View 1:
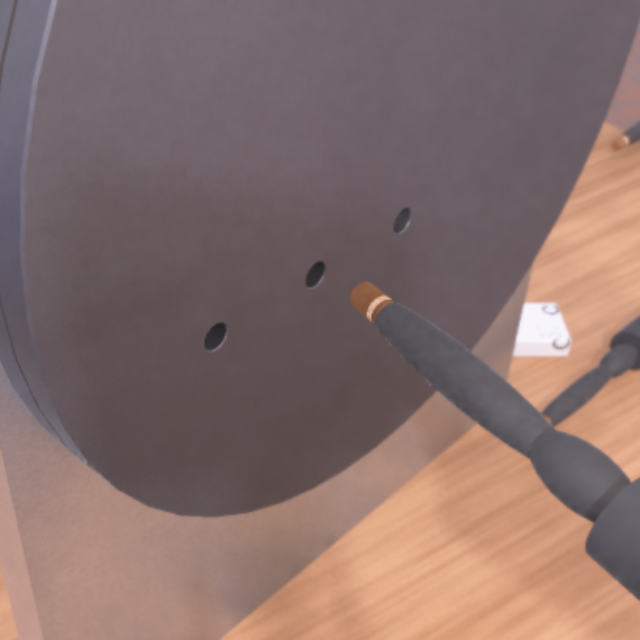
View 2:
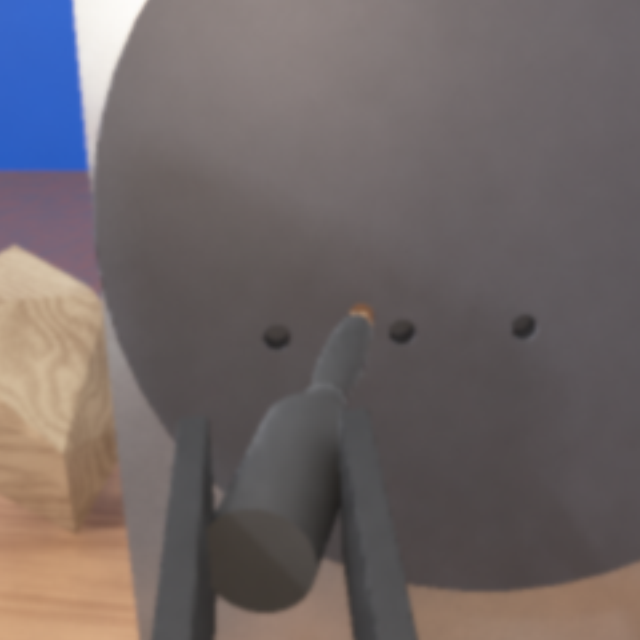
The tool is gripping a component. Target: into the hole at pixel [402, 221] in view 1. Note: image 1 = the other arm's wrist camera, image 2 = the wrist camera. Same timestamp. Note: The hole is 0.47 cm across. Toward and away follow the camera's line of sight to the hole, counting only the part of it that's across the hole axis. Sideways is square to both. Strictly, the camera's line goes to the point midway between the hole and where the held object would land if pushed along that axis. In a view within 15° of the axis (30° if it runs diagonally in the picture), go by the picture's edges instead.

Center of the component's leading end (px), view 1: [360, 293]
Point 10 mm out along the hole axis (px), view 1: [449, 243]
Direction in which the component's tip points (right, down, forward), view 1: [-0.52, -0.56, 0.64]
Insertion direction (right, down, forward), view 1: [-0.70, -0.46, 0.54]
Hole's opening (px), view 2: [524, 327]
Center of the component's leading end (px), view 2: [362, 315]
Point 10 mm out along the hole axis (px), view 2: [536, 346]
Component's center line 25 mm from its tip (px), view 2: [339, 369]
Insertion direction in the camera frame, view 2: [0.02, -0.42, 0.91]
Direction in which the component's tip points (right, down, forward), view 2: [0.24, -0.42, 0.87]
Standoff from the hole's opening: 15.9 mm
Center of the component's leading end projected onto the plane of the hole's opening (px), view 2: [354, 287]
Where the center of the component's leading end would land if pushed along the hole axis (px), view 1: [281, 250]
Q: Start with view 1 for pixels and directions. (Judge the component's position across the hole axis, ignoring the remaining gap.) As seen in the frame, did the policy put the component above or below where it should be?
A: Below
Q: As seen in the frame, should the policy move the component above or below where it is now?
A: Above
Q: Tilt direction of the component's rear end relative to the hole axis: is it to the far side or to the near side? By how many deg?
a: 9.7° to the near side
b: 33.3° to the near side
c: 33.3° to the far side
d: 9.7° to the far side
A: a
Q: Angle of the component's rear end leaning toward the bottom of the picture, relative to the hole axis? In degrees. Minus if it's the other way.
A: 8.4
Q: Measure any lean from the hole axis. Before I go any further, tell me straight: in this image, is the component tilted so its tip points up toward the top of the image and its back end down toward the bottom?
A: Yes
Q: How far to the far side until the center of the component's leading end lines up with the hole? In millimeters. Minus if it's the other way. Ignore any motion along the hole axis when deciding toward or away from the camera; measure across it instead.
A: 30.0
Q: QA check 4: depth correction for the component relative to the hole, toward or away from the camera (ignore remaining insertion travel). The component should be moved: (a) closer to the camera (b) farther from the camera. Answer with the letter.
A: b
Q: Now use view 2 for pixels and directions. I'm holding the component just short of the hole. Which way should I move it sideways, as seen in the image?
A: Right.
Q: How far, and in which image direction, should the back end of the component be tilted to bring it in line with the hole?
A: 11.7° to the right
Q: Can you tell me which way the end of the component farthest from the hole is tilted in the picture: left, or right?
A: Left
